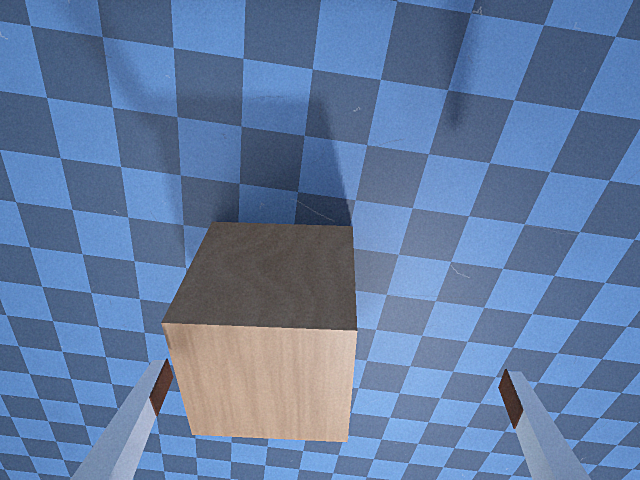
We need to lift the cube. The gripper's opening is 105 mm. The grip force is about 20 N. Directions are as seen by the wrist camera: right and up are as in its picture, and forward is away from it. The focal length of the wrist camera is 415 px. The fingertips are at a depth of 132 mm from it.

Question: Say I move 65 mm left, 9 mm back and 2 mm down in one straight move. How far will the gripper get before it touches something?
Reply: All the way
